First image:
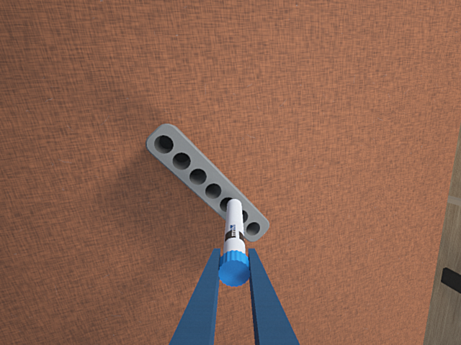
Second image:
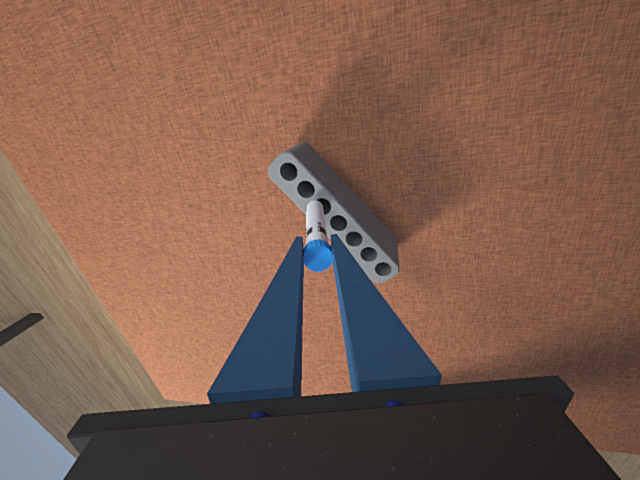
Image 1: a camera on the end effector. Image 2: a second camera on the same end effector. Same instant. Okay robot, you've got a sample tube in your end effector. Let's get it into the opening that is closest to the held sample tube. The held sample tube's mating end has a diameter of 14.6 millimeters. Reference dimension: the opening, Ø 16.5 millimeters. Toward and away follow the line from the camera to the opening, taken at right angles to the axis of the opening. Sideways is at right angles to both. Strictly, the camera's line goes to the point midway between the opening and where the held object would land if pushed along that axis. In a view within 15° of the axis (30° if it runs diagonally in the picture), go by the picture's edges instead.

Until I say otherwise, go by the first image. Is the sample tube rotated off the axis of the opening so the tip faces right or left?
right
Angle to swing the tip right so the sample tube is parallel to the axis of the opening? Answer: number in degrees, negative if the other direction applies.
-14
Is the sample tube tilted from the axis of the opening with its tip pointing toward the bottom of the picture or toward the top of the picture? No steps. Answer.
up
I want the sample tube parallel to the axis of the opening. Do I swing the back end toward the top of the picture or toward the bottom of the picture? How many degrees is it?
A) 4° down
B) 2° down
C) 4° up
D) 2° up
D
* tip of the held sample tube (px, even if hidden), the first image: (234, 205)
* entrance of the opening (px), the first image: (227, 204)
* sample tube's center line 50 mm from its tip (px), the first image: (234, 232)
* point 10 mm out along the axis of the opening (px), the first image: (229, 208)
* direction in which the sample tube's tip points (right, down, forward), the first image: [0.00, -0.25, 0.97]
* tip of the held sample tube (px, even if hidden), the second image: (314, 207)
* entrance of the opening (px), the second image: (322, 206)
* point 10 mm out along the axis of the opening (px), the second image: (320, 210)
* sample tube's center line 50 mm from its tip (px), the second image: (316, 230)
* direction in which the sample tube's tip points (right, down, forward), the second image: [-0.06, -0.43, 0.90]
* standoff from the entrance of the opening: 4 mm
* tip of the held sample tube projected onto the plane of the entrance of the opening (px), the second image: (315, 206)
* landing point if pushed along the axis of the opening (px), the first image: (233, 203)
